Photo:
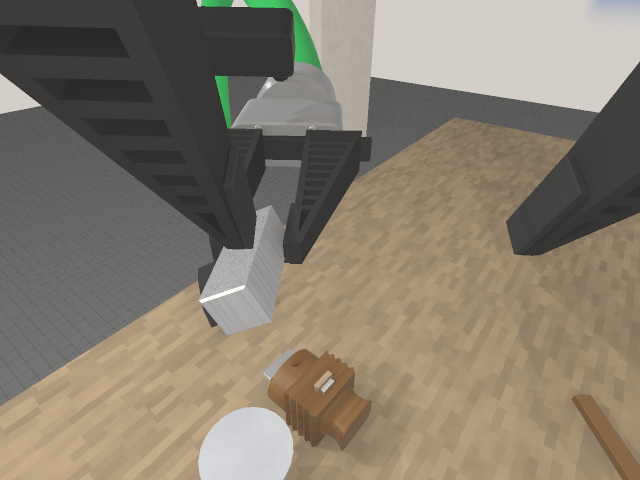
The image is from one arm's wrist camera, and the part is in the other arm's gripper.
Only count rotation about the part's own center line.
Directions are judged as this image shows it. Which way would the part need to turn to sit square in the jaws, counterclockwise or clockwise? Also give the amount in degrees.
24 degrees clockwise

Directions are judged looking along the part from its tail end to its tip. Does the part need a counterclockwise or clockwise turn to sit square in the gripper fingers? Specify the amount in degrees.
24 degrees counterclockwise
